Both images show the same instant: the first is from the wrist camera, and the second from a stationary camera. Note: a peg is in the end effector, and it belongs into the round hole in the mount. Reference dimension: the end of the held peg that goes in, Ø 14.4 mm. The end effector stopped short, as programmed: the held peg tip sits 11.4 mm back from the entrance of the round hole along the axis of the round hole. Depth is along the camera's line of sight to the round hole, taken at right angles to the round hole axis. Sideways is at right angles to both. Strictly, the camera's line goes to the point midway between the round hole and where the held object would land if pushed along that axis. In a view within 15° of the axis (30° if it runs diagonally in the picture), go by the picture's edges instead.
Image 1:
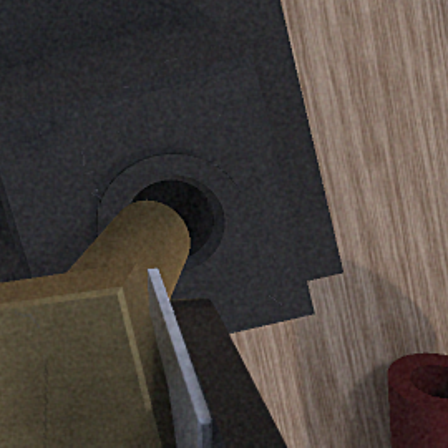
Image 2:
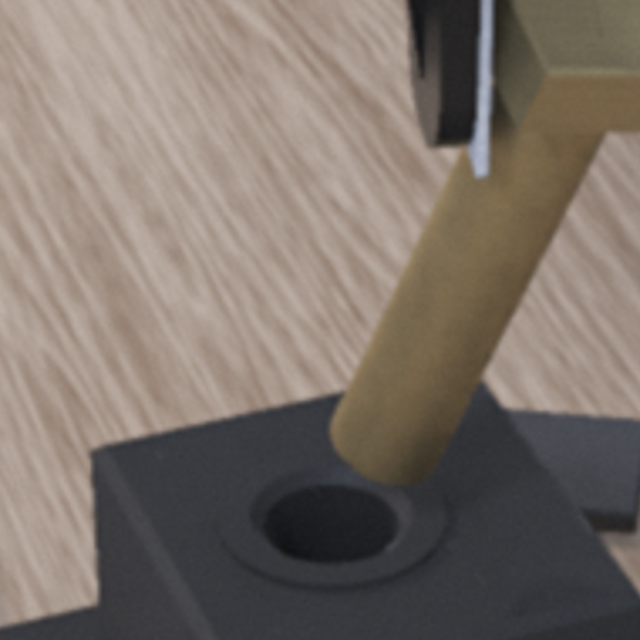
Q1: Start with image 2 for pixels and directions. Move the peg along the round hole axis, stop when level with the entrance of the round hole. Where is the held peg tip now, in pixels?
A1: (379, 524)
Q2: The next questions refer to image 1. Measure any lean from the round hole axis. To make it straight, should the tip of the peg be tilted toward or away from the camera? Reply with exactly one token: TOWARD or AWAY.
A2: TOWARD
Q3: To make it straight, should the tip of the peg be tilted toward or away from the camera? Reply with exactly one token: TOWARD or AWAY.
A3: TOWARD
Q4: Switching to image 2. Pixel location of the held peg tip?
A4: (379, 452)
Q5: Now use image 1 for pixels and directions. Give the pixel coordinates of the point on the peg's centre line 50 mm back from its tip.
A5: (93, 329)
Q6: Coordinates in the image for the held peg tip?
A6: (151, 237)
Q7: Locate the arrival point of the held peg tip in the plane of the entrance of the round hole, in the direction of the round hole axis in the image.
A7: (141, 211)
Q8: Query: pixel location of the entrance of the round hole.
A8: (171, 224)
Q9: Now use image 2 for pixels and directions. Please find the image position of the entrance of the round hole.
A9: (331, 514)
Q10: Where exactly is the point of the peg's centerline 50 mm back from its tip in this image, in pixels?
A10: (518, 170)
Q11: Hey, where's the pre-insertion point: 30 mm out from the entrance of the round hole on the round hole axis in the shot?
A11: (329, 320)
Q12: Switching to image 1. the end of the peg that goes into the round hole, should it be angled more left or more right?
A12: left
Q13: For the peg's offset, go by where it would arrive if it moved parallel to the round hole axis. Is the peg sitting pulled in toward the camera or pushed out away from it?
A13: Pulled in toward the camera, 4.8 mm.
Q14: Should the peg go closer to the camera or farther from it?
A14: Farther
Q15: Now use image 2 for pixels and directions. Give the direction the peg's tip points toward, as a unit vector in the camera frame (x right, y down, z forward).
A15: [-0.33, 0.64, 0.69]
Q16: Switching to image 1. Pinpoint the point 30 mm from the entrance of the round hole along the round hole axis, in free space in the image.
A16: (206, 304)
